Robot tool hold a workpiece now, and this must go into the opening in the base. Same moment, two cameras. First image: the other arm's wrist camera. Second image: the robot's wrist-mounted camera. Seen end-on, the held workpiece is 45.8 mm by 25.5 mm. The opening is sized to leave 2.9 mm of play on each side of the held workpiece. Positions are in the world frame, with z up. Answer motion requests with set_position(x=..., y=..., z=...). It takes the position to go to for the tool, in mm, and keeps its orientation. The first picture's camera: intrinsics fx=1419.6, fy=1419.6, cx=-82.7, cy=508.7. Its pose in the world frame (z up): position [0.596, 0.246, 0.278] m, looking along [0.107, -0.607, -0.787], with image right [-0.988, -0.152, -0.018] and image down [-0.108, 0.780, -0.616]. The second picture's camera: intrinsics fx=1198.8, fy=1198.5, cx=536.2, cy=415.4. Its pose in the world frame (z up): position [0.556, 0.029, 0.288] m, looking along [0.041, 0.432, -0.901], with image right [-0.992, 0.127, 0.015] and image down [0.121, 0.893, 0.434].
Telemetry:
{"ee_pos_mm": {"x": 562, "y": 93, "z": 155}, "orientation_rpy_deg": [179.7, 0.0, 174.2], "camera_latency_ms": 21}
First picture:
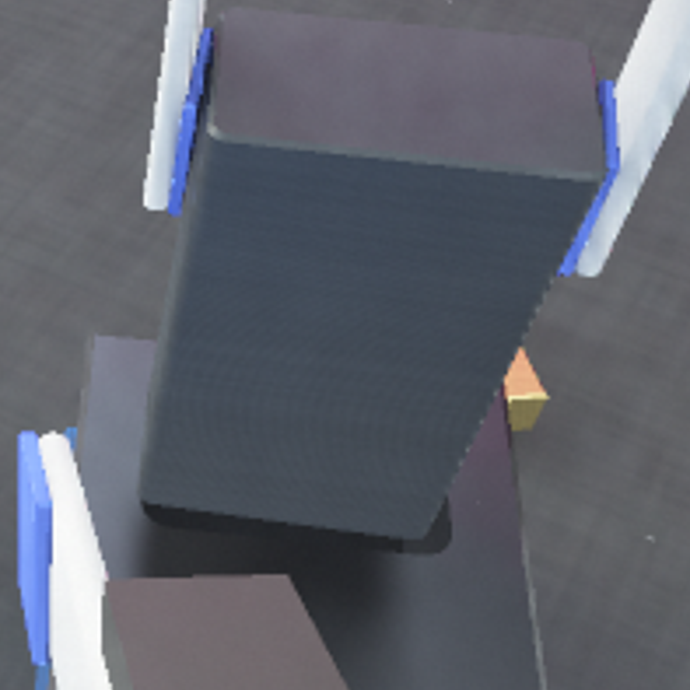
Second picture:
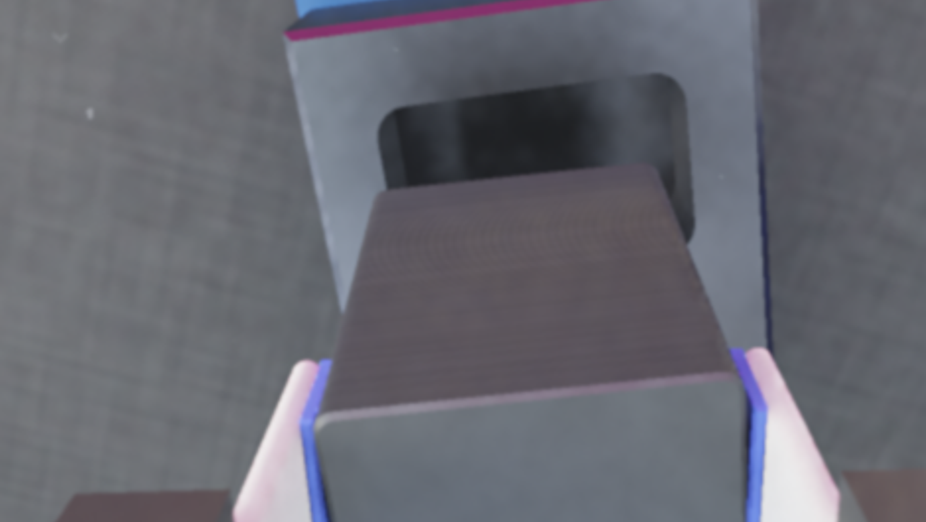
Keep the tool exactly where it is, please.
set_position(x=562, y=93, z=155)
